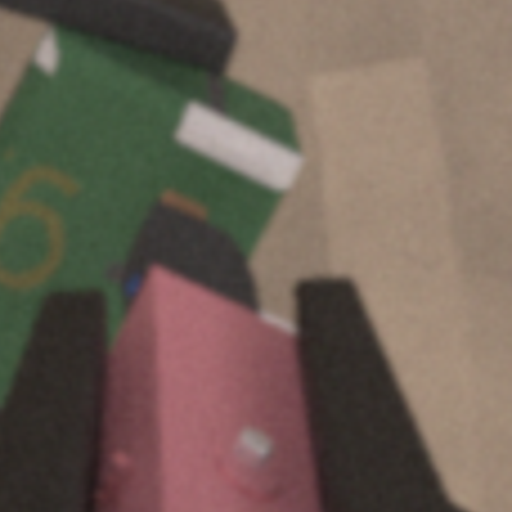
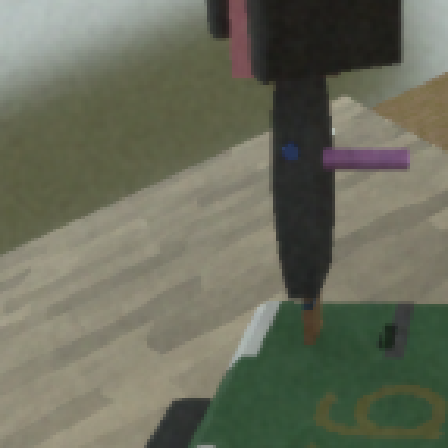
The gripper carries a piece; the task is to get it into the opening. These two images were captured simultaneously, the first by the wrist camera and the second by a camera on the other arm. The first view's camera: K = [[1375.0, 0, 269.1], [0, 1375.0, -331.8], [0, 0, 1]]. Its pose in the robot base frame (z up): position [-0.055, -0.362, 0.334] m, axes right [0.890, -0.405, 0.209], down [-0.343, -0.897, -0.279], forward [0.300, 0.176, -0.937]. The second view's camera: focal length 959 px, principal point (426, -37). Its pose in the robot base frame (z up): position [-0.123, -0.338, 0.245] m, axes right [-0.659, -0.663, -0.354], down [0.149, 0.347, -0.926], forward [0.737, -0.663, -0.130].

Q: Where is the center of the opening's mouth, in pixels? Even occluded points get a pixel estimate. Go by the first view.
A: (149, 276)
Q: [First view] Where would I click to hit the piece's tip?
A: (183, 203)
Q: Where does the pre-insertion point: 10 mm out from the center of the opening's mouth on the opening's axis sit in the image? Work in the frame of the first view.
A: (146, 330)
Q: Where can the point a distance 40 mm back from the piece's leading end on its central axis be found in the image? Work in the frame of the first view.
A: (204, 469)
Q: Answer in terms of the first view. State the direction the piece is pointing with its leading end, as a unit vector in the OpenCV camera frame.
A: [-0.09, -0.02, 1.00]
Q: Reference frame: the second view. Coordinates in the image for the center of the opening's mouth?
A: (388, 336)
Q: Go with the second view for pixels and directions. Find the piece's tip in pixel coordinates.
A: (313, 334)
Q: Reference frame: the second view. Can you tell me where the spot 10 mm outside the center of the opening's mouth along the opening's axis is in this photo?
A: (383, 239)
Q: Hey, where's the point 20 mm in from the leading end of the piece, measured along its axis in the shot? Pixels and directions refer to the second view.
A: (302, 136)
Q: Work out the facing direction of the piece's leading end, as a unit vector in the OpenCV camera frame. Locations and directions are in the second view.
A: [0.04, 0.99, 0.13]
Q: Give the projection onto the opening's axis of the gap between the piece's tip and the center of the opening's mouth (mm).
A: 0.2 mm
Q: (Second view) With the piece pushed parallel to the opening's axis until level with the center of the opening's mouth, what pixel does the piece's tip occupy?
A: (313, 336)
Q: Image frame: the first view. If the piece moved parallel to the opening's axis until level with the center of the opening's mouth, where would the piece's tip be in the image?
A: (183, 202)
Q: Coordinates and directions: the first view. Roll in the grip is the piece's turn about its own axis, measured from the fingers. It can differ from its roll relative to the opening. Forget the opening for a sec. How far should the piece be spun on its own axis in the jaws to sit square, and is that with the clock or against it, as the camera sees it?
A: 29 degrees against the clock
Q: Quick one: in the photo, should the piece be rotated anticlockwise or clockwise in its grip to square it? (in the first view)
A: It should be rotated anticlockwise in its grip.
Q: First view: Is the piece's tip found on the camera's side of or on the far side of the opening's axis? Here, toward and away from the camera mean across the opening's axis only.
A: camera's side
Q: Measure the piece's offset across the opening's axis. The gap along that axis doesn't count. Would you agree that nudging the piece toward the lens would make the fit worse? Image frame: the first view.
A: Yes
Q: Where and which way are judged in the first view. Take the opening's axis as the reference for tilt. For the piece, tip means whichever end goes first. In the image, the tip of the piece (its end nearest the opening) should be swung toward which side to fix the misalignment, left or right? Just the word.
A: right
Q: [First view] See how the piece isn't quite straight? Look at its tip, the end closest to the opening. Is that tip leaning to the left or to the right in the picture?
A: Left
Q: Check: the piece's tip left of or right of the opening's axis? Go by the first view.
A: right
